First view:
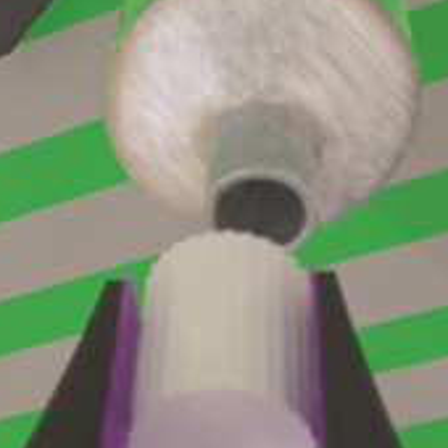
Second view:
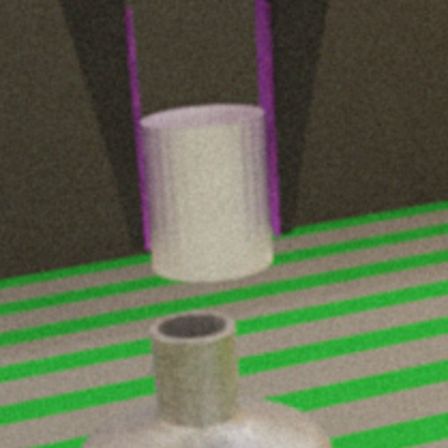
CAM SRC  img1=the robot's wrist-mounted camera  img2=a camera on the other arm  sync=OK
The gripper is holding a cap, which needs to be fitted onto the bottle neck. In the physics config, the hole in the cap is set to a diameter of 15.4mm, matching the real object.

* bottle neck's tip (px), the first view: (259, 216)
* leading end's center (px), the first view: (227, 294)
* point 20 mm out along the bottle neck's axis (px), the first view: (258, 327)
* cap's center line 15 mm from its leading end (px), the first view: (223, 385)
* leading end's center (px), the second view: (212, 262)
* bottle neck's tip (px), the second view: (192, 325)
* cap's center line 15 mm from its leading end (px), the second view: (206, 174)
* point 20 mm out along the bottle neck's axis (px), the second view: (183, 208)
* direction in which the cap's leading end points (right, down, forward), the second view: [0.10, 0.92, 0.37]
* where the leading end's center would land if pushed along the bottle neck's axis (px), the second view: (215, 314)
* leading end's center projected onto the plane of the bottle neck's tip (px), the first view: (229, 246)

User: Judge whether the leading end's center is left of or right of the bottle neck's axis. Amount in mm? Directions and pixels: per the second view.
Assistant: 4 mm right

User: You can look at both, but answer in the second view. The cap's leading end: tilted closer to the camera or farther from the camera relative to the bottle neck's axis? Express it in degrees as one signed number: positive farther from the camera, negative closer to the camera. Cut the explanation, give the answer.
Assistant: 0

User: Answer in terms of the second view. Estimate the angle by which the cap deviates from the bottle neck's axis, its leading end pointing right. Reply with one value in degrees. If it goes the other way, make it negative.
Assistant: 0

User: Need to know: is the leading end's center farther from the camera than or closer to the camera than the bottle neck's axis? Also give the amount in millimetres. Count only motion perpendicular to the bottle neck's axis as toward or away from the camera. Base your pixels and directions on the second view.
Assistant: 5 mm farther

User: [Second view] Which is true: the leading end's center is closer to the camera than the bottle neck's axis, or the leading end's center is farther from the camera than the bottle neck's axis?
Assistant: farther
